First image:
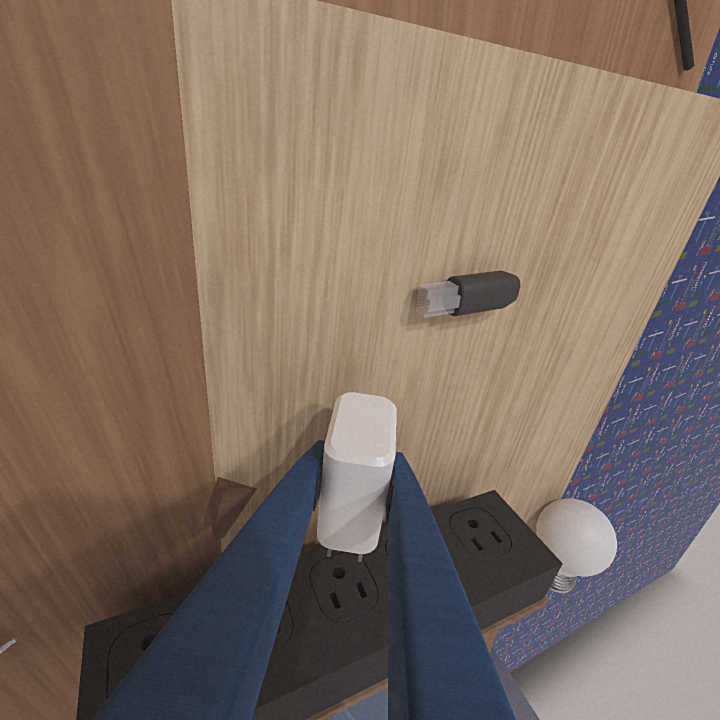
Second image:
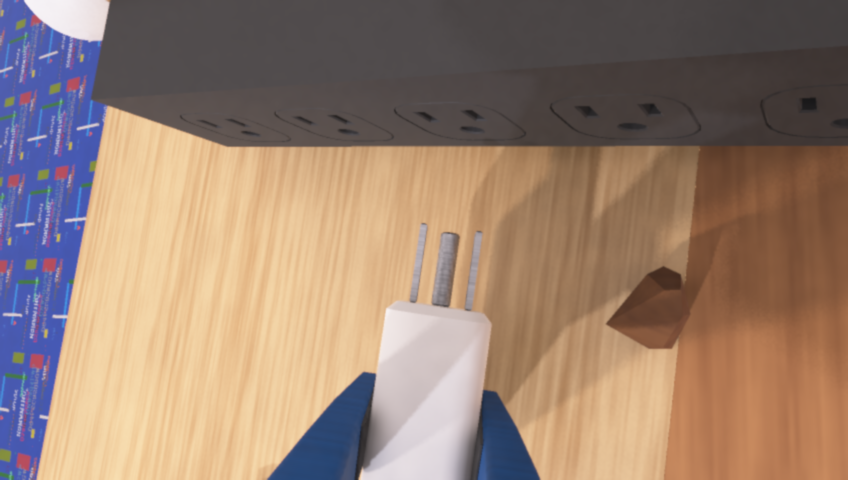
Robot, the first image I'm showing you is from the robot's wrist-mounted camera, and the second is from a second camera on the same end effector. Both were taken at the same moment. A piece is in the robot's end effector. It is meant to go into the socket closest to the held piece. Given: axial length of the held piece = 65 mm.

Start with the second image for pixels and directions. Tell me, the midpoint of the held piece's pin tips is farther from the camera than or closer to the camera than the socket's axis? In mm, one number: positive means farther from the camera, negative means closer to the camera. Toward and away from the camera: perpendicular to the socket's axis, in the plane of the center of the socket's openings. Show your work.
The second image: tip at (451, 230), socket at (460, 123)
The first image: tip at (346, 542), socket at (343, 583)
Let g be the gap along the axis, d the offset away from the second image's camera, and s the offset to the right in the second image
s ≈ 1.4 mm
In the second image it looks 25.5 mm out along the axis: 0.96 g + 0.26 d = 25.5
In the first image it looks 15.4 mm out along the axis: 0.53 g + 0.85 d - 0.01 s = 15.4
Solving: g = 26.1 mm, d = 1.9 mm
So: 1.9
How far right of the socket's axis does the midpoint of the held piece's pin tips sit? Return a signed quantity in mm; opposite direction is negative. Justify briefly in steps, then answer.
Tip at (451, 230), socket at (460, 123)
Gap along the axis ≈ 25.8 mm
Pushed straight in, it lands at (466, 126)
Its miss has a component of 5.8 px right
Scale that way ≈ 4.14 px/mm
Offset = 5.8 / 4.14 = 1.4 mm
So: 1.4
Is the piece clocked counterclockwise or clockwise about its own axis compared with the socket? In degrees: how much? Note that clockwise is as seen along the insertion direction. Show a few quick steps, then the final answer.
Across its tip, its midline runs from (421, 226) to (480, 234)
Matched to the socket, that would run from (426, 228) to (477, 232)
So it's rolled about 31° clockwise
So: 31° clockwise
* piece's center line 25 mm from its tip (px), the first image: (352, 501)
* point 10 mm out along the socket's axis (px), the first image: (345, 570)
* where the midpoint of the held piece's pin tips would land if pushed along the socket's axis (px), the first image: (341, 579)
